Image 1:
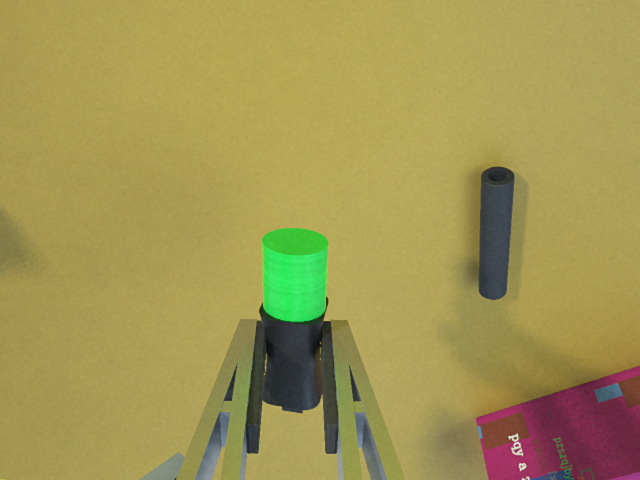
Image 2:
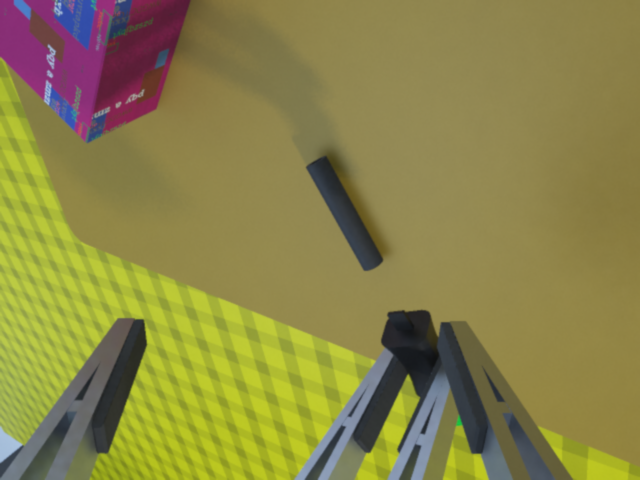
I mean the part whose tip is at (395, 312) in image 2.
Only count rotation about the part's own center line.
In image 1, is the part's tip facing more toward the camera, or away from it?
away

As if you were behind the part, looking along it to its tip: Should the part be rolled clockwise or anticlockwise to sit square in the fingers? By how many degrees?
13° anticlockwise
